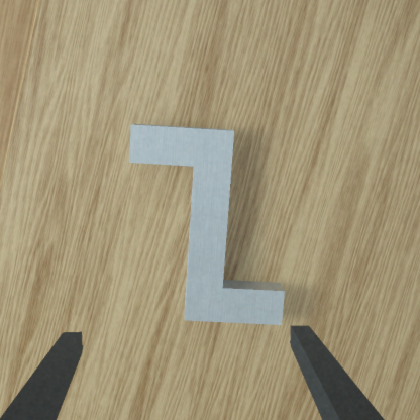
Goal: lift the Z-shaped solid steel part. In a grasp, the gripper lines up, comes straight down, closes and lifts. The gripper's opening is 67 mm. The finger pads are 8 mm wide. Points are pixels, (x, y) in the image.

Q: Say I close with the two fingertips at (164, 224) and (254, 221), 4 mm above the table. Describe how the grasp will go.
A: It's held firmly, and lifts cleanly.
